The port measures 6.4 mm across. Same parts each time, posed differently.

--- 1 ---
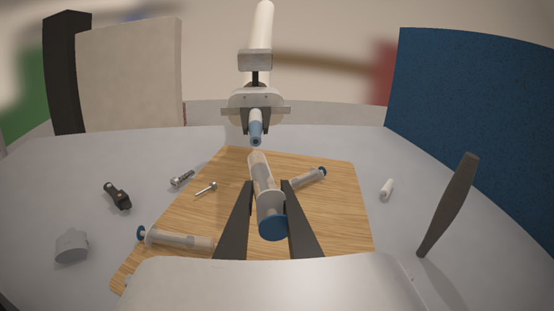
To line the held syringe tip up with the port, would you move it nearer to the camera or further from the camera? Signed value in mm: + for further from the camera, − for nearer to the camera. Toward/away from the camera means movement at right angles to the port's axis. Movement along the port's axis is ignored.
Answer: +0.5

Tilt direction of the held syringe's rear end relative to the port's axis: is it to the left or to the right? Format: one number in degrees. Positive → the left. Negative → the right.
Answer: -6
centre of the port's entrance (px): (255,141)
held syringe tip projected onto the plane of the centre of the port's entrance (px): (254,141)
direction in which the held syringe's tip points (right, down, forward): [-0.20, -0.40, 0.89]

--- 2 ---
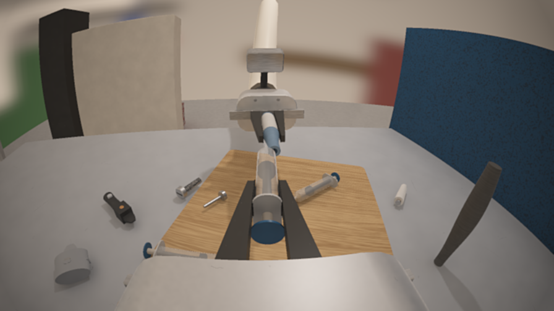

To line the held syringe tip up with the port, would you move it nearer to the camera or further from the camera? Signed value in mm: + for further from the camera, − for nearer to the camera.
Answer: +6.6

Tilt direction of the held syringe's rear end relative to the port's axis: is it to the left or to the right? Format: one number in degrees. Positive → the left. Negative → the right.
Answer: +3
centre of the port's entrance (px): (274,151)
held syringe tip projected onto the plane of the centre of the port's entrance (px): (266,146)
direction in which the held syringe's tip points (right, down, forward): [-0.05, -0.47, 0.88]

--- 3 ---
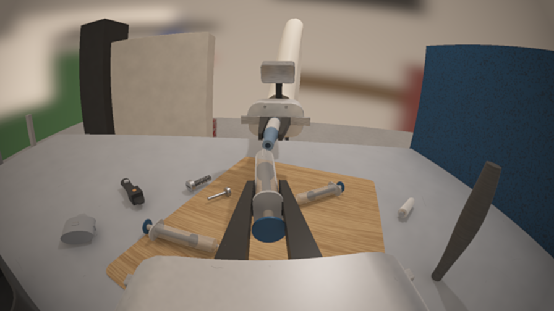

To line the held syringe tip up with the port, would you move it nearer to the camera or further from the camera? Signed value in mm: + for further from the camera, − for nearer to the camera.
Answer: +2.9

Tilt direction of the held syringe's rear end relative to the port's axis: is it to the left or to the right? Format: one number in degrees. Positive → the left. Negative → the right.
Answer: -9
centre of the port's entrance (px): (267,145)
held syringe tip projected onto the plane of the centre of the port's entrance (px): (266,142)
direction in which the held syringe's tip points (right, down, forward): [-0.08, -0.43, 0.90]

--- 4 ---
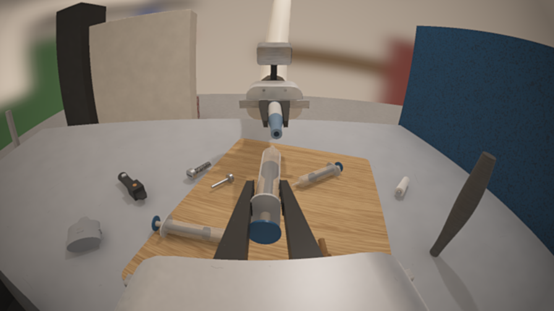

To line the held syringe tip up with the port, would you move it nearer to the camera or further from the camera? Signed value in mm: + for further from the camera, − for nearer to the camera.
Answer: -1.9

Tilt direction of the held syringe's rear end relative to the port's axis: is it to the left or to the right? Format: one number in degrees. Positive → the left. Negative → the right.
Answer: +3
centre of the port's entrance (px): (276,134)
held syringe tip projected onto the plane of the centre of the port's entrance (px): (272,135)
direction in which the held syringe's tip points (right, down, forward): [0.03, -0.47, 0.88]

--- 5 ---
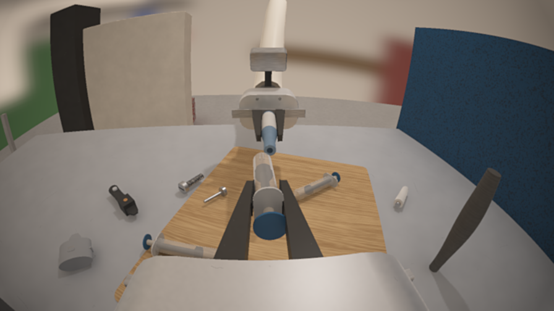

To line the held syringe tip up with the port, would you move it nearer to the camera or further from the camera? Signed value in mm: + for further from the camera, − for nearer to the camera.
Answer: -0.2

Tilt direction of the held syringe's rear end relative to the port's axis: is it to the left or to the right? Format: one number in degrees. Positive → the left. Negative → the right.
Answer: -4
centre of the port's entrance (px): (269,150)
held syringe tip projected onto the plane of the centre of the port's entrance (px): (261,150)
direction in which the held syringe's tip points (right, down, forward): [-0.11, -0.37, 0.92]

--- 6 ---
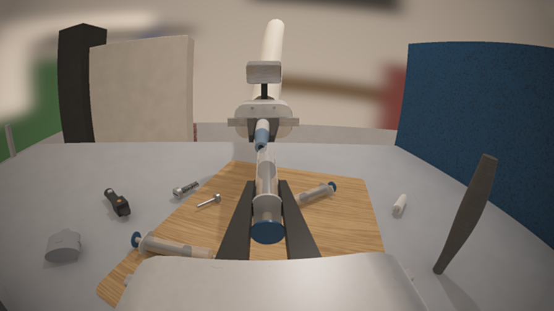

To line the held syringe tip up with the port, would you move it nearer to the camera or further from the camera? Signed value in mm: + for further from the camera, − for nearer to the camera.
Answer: +5.1

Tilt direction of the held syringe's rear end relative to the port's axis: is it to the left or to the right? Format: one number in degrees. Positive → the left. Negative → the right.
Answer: -1
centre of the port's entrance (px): (260,147)
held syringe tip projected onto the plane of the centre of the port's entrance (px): (266,143)
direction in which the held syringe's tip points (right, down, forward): [-0.05, -0.47, 0.88]

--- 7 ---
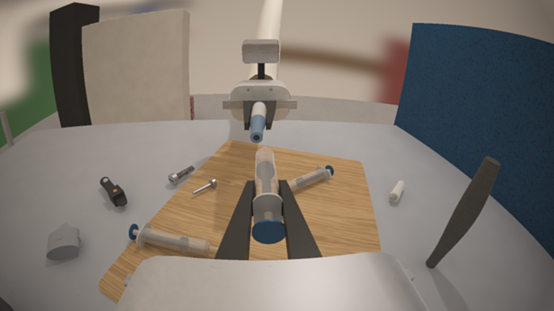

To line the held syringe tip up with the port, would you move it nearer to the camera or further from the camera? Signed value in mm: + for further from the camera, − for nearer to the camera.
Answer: -7.0

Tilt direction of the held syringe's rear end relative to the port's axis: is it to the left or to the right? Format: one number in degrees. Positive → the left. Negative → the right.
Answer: -1
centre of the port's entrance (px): (256,137)
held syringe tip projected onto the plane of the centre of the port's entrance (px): (264,144)
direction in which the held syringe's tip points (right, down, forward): [-0.07, -0.46, 0.88]
